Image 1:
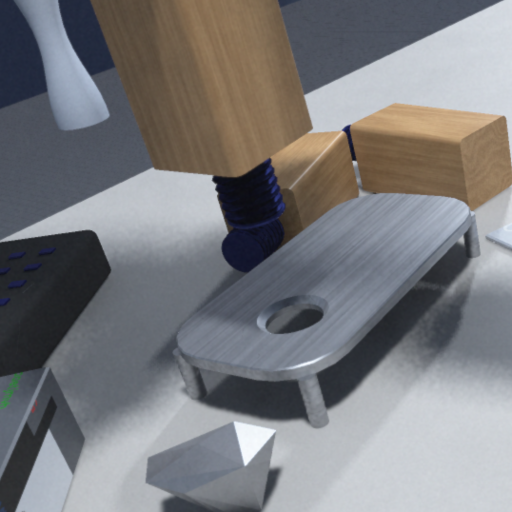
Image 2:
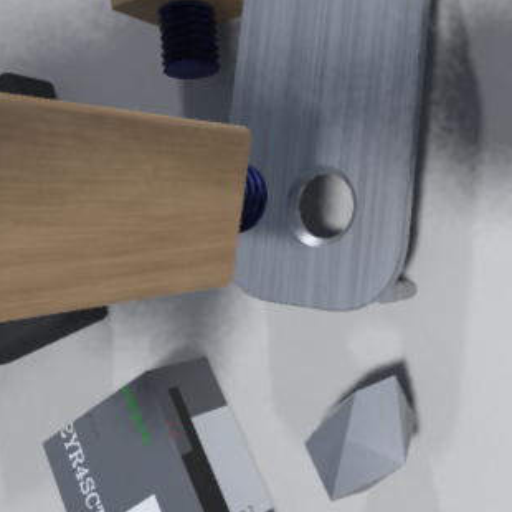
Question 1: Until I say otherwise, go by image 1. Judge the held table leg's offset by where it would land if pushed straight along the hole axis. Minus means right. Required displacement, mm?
-1.9 mm
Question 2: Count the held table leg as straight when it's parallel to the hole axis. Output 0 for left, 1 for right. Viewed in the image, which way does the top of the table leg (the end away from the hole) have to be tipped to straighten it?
1
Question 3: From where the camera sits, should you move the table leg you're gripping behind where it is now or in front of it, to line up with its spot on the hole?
In front
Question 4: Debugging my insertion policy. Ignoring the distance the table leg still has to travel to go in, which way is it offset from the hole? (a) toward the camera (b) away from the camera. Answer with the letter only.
b
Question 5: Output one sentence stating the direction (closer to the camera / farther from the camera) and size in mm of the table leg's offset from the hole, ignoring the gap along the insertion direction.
The table leg is 2.6 mm farther from the camera.
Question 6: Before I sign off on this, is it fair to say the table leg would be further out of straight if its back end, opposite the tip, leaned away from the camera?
No
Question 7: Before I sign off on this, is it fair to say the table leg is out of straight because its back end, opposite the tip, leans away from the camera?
No
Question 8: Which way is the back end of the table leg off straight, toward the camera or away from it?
Toward the camera, by 2°.
